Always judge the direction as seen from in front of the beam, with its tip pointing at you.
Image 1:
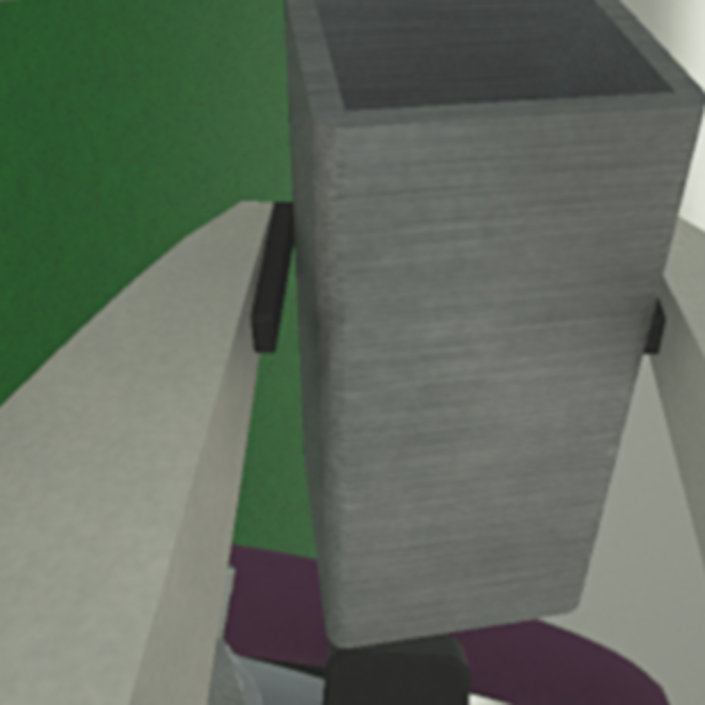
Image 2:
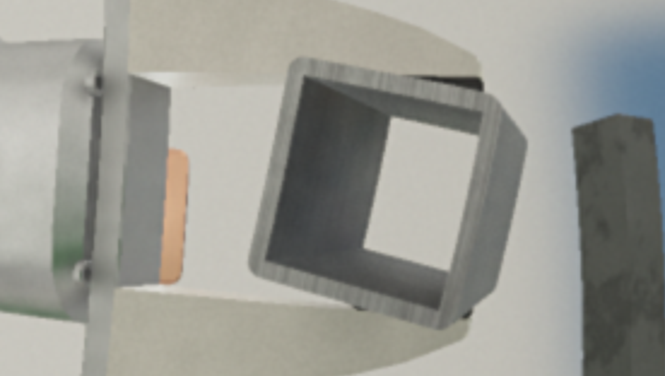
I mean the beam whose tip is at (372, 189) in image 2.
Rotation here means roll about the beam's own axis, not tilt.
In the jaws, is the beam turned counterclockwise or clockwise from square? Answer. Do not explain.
clockwise

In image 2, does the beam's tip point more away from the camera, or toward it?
toward

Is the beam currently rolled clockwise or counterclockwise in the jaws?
clockwise

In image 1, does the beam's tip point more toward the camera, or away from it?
away
